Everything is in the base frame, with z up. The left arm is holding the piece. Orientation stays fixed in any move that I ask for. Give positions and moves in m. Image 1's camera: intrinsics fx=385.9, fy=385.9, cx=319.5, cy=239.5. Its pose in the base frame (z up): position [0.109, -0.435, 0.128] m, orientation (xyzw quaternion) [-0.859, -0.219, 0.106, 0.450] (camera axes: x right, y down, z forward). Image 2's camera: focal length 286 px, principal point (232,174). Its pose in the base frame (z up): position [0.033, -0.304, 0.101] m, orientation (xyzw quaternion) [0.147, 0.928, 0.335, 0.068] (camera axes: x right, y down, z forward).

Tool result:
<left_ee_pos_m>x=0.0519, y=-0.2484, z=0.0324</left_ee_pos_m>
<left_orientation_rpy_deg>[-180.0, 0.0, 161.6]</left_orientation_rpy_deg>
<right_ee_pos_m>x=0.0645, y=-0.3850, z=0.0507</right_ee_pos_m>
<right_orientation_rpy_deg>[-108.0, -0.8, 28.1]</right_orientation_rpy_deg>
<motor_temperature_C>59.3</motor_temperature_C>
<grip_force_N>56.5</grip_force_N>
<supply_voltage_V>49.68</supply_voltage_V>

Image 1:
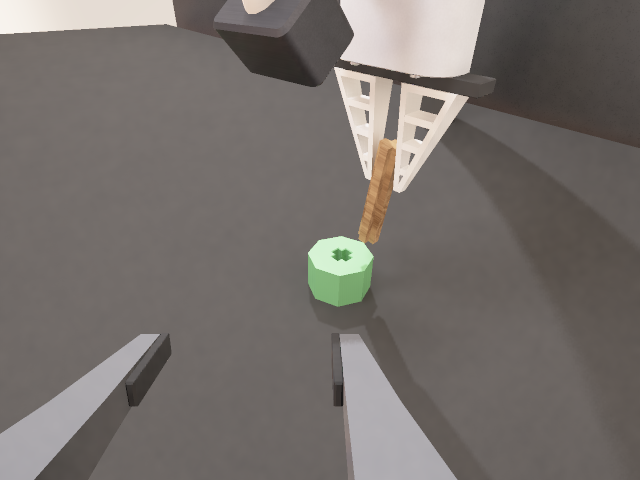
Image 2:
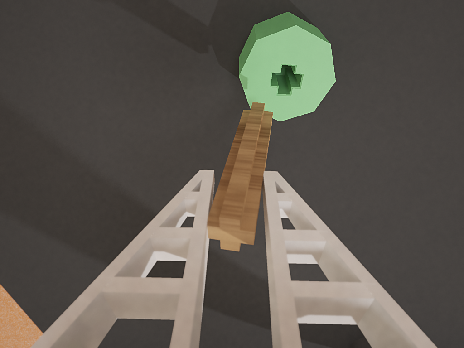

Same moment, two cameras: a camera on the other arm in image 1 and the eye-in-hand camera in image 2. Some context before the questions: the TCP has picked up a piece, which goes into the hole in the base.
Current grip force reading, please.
56.5 N
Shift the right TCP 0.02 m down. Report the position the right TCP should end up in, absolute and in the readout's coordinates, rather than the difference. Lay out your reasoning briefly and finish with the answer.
Now at x=0.0645, y=-0.3850, z=0.0507
Move by x=0.0000, y=0.0000, z=-0.0200
x: 0.0645 + 0.0000 = 0.0645
y: -0.3850 + 0.0000 = -0.3850
z: 0.0507 - 0.0200 = 0.0307
=> x=0.0645, y=-0.3850, z=0.0307
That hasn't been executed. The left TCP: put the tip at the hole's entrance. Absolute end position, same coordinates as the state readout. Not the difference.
x=0.0370, y=-0.2529, z=0.0166
